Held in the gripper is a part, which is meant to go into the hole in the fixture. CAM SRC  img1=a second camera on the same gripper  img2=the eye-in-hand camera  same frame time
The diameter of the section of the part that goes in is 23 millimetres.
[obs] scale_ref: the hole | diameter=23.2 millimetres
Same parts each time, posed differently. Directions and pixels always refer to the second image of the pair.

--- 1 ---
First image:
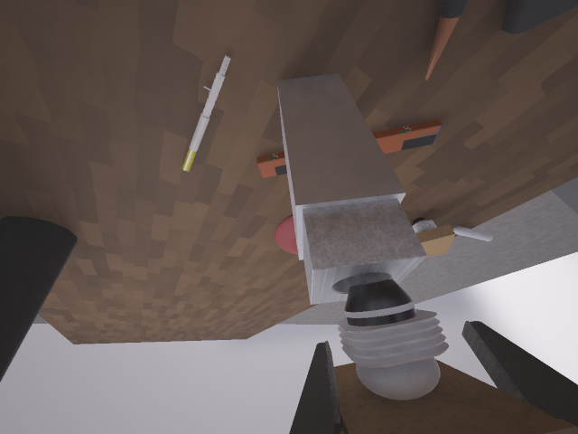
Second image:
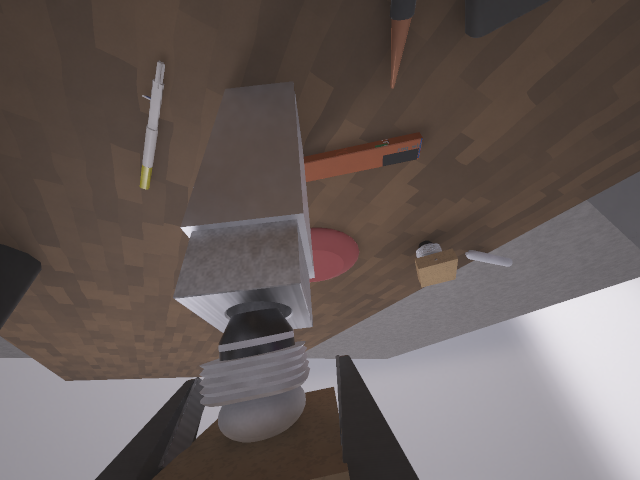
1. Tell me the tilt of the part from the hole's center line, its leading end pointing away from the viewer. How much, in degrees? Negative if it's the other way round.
-15.7

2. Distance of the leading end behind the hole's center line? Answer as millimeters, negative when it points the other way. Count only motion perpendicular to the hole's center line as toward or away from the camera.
-8.6

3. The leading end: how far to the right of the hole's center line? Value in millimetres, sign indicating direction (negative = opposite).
-1.6
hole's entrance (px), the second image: (259, 314)
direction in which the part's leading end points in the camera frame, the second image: [-0.18, -0.93, 0.32]

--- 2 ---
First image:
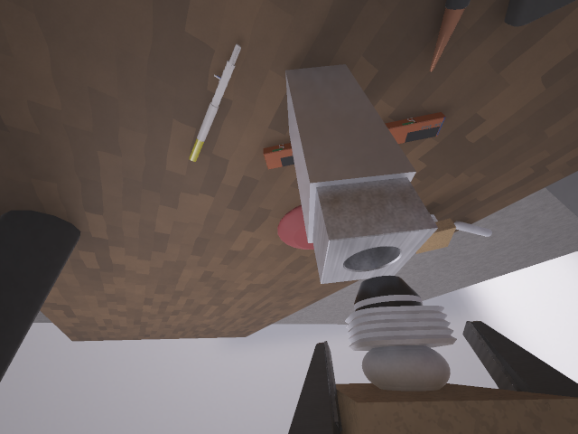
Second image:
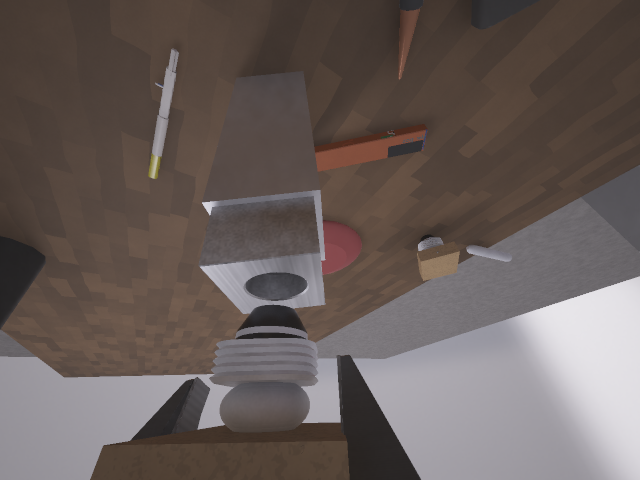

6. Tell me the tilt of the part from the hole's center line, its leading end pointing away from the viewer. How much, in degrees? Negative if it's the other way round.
-2.1

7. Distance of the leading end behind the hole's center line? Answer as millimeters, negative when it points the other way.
-1.7

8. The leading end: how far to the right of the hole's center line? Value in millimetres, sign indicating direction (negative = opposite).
-0.7
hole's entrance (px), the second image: (277, 288)
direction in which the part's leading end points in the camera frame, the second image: [-0.02, -0.82, 0.57]
